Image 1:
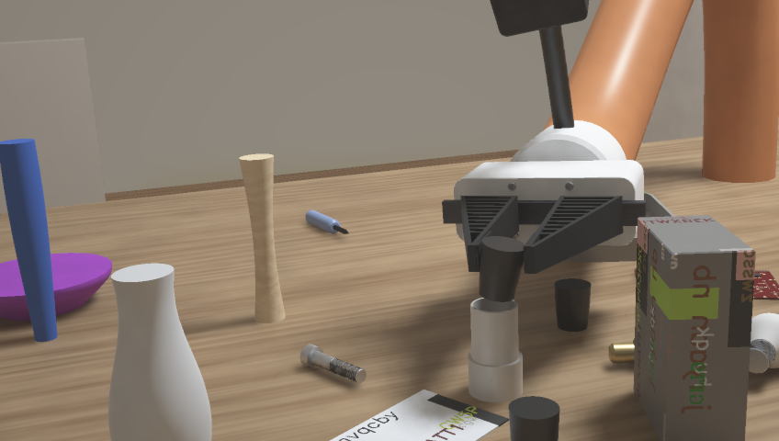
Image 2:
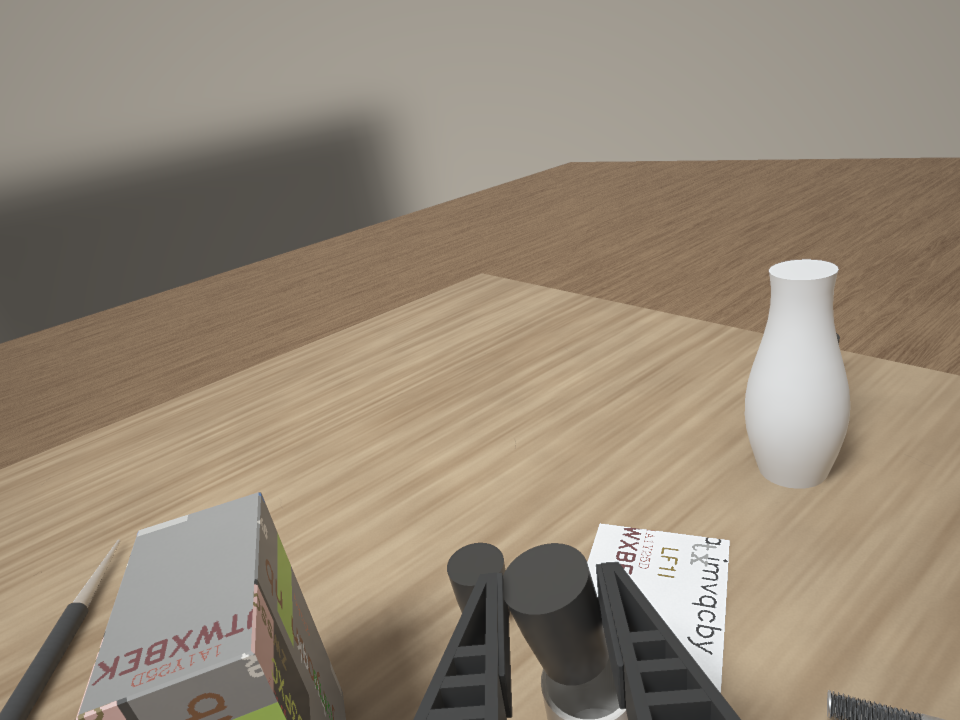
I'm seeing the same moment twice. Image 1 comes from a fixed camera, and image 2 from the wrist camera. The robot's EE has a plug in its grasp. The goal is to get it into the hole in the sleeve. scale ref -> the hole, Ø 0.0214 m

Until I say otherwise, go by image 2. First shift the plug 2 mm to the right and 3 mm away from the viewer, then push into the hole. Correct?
No. That move goes the wrong way. Swing the plug's upper end 10° to the right, pivoting on its lower end. Shift the plug 2 mm to the right and 3 mm toward the viewer. Then guide it straight in.
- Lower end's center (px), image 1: [496, 294]
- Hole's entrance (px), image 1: [494, 304]
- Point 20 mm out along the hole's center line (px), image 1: [493, 266]
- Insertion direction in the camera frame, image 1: [0.05, 0.97, 0.25]
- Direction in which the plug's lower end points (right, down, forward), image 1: [-0.10, 0.94, 0.31]
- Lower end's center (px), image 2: [575, 653]
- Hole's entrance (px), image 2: [587, 679]
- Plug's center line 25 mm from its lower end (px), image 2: [546, 583]
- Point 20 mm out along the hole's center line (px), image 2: [579, 624]
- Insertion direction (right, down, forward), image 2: [0.17, 0.89, 0.42]
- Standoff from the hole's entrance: 6 mm
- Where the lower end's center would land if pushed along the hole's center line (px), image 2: [577, 669]
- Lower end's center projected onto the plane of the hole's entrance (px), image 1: [496, 306]
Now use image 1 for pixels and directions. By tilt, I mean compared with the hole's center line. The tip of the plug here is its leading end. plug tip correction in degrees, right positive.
9
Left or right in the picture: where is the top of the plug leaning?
Right
